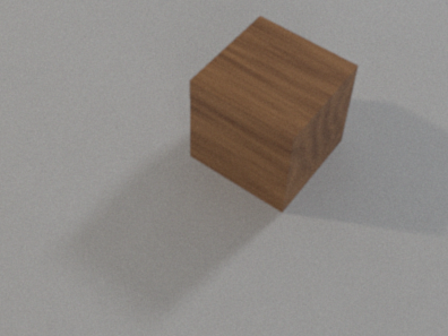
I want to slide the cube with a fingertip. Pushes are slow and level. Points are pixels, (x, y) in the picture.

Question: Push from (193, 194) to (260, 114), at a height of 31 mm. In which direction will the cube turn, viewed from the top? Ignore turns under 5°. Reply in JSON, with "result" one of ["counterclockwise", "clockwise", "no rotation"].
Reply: {"result": "no rotation"}
